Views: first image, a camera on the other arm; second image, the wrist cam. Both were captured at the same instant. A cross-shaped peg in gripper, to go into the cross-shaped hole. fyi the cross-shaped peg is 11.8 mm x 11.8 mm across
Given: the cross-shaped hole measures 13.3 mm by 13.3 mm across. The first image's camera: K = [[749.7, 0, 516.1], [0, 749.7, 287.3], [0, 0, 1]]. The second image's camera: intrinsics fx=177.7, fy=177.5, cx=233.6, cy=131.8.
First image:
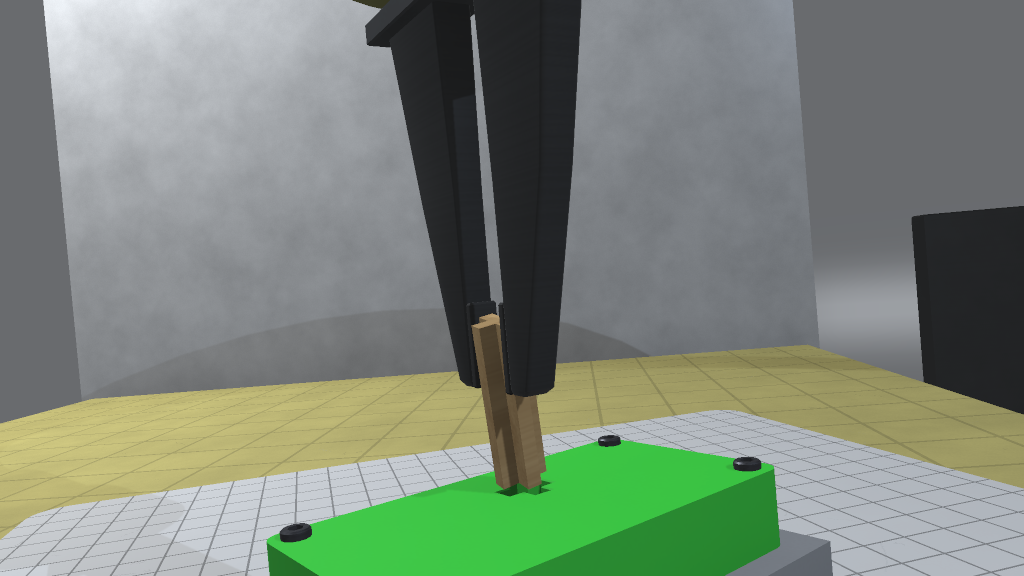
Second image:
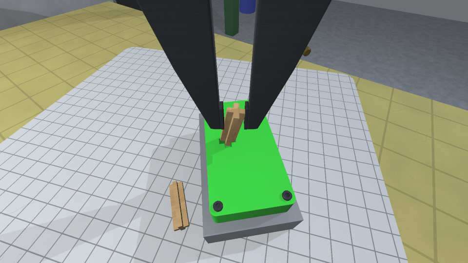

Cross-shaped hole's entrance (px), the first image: (525, 486)
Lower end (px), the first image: (521, 477)
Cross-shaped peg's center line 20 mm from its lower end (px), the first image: (509, 398)
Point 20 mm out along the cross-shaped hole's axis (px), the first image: (518, 402)
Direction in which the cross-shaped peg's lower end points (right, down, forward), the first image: [0.13, 0.96, 0.24]
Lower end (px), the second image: (227, 139)
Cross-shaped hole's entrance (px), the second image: (227, 140)
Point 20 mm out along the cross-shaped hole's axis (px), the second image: (226, 123)
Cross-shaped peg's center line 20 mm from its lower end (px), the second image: (231, 126)
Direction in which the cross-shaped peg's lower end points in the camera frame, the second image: [-0.17, 0.49, 0.85]
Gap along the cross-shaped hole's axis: 0.0025 m
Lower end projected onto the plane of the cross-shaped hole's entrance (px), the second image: (227, 141)
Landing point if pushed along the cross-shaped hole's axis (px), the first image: (522, 487)
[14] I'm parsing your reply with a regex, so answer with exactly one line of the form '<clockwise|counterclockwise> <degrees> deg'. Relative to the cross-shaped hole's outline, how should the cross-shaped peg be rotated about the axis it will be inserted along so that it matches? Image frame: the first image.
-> counterclockwise 9 deg
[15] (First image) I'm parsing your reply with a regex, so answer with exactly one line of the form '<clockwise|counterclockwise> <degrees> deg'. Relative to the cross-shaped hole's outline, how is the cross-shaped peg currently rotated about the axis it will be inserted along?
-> clockwise 9 deg
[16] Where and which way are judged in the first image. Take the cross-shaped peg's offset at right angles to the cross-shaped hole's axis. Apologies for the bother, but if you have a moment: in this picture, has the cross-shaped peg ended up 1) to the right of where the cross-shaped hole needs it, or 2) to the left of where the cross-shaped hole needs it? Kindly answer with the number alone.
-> 2
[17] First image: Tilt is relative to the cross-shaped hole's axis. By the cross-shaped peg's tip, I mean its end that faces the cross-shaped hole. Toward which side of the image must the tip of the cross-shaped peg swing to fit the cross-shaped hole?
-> Left
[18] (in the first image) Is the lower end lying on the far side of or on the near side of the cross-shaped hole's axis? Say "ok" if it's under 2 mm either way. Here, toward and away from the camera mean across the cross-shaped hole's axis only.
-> ok
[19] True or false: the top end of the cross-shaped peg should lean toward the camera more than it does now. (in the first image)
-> False
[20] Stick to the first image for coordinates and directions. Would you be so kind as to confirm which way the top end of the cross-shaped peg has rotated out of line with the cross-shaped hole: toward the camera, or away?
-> Toward
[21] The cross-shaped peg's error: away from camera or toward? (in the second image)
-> Toward the camera.
